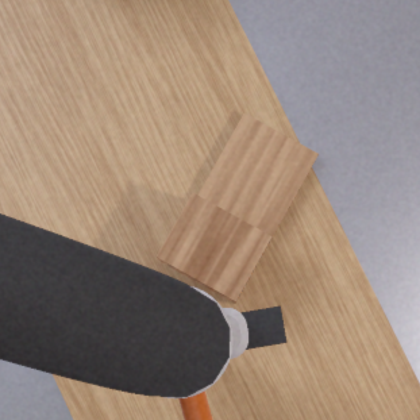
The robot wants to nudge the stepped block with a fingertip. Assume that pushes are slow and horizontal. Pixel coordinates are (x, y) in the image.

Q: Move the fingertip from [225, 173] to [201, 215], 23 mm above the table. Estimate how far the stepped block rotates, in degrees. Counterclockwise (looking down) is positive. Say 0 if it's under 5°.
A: 17
